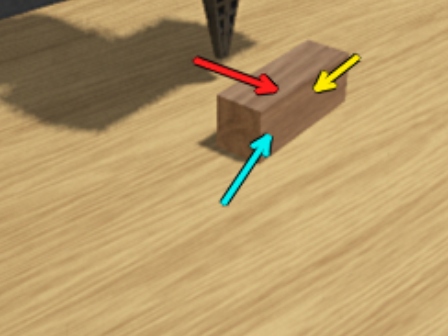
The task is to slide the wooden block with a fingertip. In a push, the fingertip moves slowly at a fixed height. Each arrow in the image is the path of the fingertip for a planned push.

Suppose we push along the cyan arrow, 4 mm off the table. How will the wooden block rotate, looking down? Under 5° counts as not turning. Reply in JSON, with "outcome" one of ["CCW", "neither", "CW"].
{"outcome": "neither"}
